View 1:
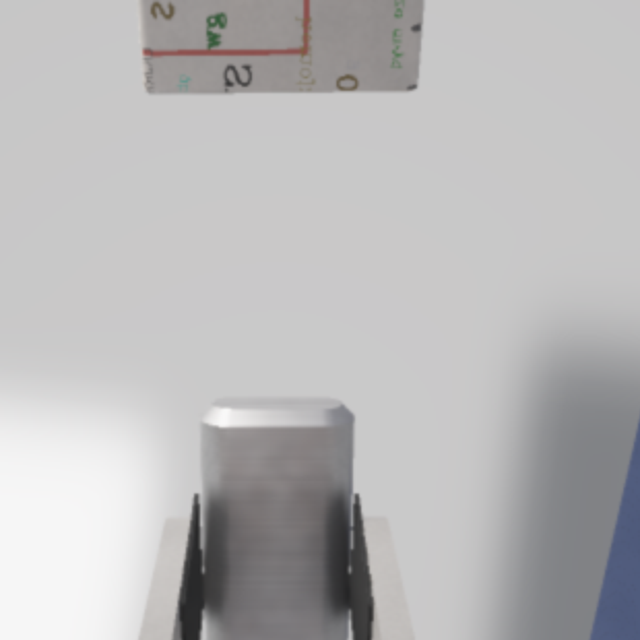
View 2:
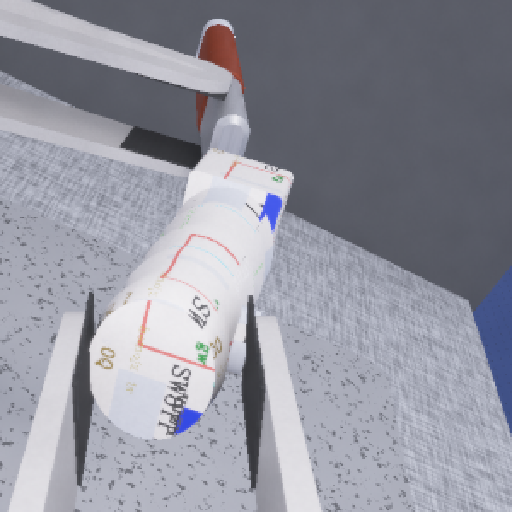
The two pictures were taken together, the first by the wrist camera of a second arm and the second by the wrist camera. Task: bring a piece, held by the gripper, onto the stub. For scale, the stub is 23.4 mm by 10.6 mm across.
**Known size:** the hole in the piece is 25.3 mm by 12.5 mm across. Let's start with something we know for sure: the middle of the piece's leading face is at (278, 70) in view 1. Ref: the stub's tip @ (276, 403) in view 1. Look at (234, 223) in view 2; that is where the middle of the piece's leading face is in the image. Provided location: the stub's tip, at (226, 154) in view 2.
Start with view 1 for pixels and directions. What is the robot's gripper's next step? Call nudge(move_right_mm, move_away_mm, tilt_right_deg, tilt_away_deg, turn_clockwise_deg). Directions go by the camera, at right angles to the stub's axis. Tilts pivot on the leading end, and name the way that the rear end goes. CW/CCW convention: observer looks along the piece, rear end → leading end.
nudge(-0.3, 0.0, 0, 15, 2)

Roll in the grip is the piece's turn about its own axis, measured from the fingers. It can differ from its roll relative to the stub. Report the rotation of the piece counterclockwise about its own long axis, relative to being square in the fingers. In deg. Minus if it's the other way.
-11
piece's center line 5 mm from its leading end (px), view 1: (278, 30)
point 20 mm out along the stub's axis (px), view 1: (276, 267)
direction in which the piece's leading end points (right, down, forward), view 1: [0.00, 0.80, 0.60]
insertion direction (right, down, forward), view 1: [0.00, 0.93, 0.36]
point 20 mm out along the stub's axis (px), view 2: (229, 181)
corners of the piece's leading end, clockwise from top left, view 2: (209, 146), (295, 172), (258, 294), (179, 269)
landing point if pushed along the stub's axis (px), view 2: (226, 155)
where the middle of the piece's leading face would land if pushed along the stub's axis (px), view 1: (278, 403)
